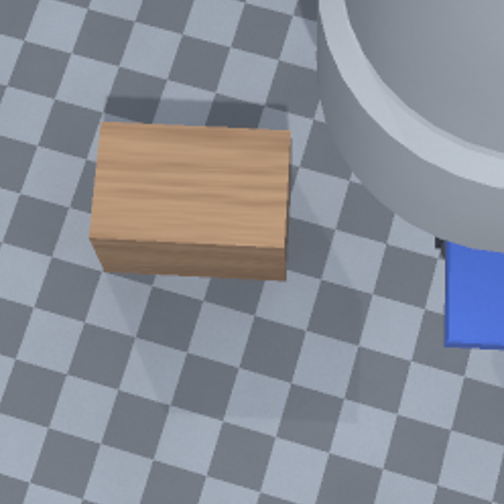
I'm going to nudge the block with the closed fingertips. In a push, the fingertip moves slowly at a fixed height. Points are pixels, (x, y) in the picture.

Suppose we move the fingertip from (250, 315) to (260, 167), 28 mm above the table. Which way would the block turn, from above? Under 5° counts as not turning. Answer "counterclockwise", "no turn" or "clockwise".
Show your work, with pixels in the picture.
In the picture, it goes mostly up.
The center of mass is at (195, 203). Projected to the push's height, it's at (193, 193).
The push's line passes right of the center of mass.
Pushing up, right of the center of mass, turns it counterclockwise.
Answer: counterclockwise
